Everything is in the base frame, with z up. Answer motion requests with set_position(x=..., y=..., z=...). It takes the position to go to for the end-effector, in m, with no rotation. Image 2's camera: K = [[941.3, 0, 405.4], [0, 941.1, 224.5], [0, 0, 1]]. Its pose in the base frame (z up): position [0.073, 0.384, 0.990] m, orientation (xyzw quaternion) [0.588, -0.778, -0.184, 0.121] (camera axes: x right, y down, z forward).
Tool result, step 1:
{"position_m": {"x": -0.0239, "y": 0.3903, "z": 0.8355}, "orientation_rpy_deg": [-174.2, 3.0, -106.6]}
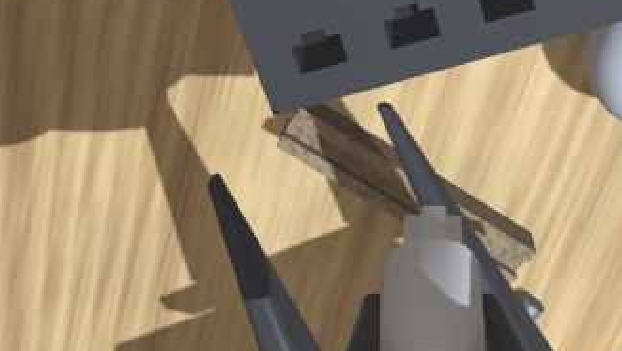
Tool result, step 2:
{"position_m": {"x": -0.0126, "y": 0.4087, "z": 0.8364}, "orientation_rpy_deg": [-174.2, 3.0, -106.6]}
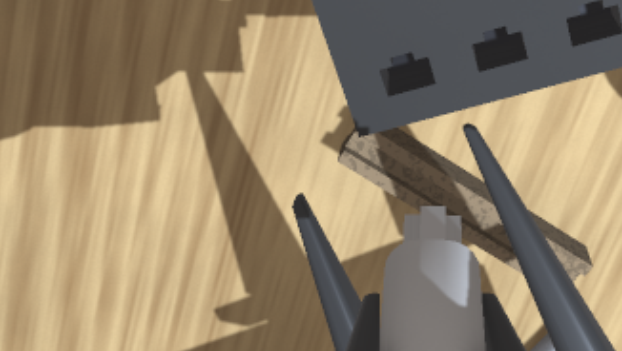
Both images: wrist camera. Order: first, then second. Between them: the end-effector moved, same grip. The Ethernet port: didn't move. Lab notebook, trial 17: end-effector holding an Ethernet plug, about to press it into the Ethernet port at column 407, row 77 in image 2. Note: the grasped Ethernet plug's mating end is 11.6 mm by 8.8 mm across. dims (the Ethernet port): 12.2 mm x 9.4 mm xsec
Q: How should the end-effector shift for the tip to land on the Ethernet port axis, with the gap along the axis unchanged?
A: set_position(x=0.0041, y=0.4092, z=0.8378)
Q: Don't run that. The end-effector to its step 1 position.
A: set_position(x=-0.0239, y=0.3903, z=0.8355)
